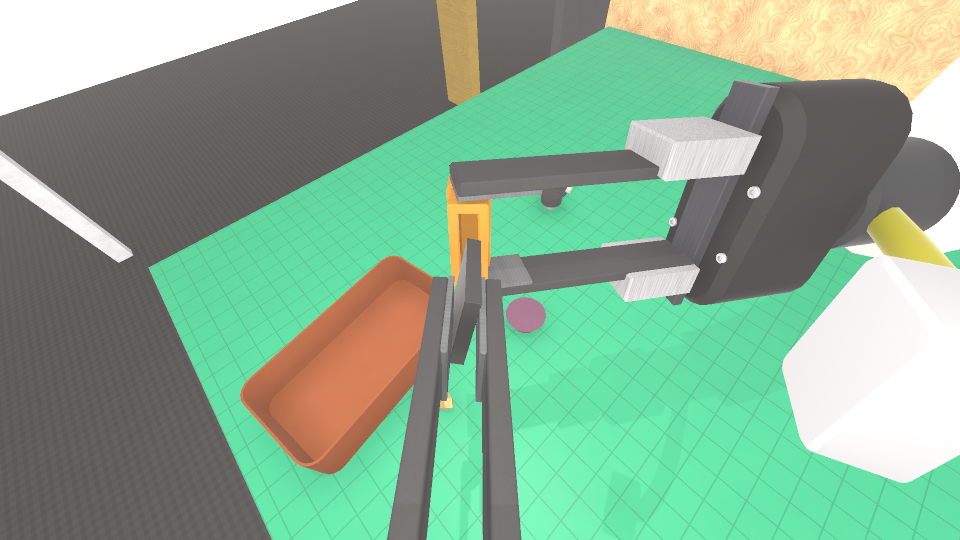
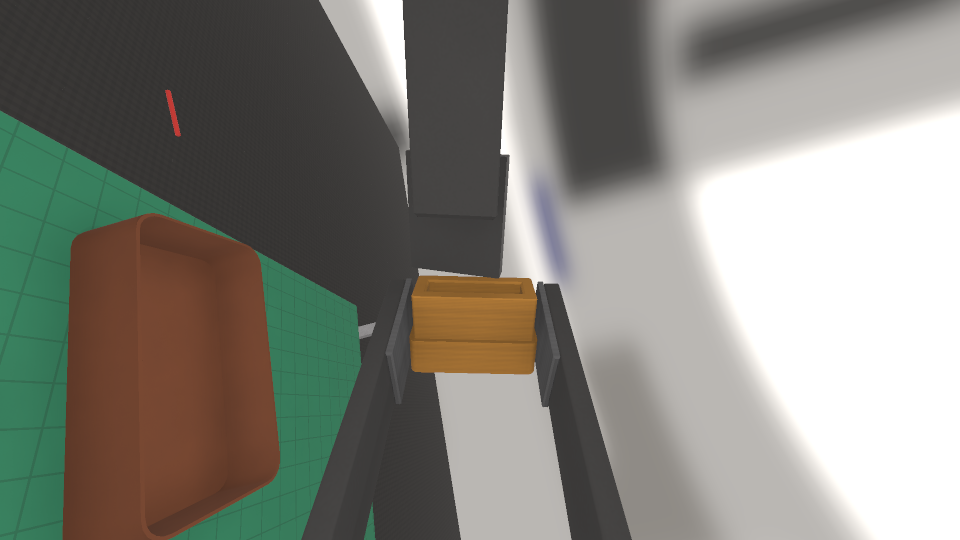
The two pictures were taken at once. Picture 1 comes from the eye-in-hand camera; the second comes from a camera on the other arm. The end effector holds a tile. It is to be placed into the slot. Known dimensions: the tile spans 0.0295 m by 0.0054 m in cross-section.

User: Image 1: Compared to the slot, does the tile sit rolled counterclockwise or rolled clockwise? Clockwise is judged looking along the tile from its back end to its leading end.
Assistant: Clockwise
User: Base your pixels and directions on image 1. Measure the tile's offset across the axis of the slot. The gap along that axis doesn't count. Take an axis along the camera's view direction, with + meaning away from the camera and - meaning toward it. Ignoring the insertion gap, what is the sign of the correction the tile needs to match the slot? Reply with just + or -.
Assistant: -
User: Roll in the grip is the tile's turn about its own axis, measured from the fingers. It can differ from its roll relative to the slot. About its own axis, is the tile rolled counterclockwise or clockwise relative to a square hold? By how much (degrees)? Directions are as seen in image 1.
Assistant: 9° clockwise
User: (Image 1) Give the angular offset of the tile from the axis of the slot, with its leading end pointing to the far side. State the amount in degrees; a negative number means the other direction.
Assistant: 0
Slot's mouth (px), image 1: [468, 249]
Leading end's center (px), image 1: [466, 268]
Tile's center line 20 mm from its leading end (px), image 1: [465, 301]
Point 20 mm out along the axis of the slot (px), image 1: [467, 278]
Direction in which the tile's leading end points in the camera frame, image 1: [-0.01, -0.59, 0.81]
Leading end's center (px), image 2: [456, 269]
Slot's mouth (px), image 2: [474, 286]
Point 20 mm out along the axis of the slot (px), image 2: [476, 229]
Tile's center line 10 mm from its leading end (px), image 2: [456, 241]
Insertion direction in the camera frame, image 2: [-0.03, 0.91, 0.42]
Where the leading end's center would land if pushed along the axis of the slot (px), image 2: [456, 284]
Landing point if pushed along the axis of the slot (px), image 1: [467, 261]
